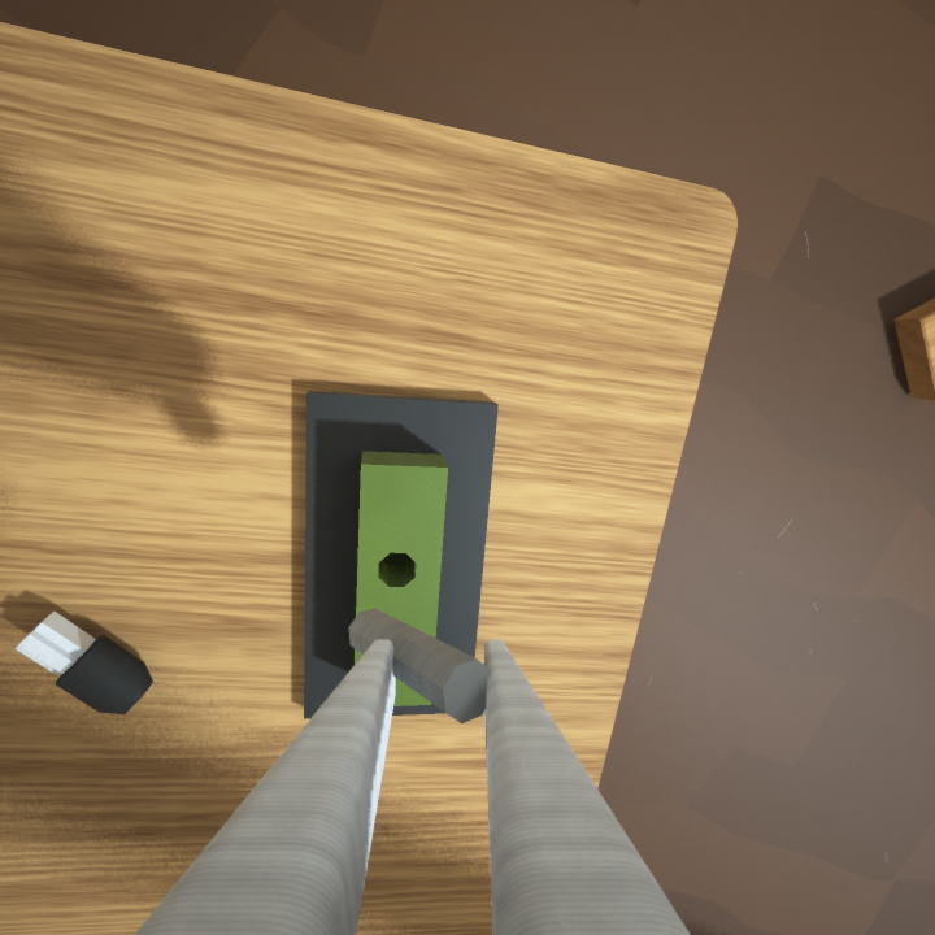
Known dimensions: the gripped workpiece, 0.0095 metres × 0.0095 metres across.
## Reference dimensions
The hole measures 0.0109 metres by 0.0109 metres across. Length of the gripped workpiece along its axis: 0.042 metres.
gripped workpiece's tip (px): [369, 631]
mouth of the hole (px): [397, 570]
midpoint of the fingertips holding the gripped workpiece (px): [439, 666]
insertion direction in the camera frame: [-0.16, -0.25, 0.96]
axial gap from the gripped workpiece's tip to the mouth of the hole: 37 mm
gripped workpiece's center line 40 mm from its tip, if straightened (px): [365, 768]
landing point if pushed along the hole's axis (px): [371, 562]
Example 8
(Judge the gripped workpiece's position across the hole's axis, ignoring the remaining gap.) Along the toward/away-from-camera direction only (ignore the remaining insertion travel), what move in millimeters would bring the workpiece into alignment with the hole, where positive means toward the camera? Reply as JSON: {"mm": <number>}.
{"mm": -3}
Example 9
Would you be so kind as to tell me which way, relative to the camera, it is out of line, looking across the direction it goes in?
Toward the camera
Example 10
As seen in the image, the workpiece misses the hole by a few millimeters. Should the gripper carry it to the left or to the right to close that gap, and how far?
To the right, 7 mm
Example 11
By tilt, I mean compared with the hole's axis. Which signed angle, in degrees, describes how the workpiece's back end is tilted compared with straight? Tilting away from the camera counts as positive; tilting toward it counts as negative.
-15°
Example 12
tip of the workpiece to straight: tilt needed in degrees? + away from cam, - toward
-15°
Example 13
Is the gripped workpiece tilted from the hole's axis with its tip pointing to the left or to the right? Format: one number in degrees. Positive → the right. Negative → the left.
-24
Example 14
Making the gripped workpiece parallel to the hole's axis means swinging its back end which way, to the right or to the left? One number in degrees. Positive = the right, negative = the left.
-24
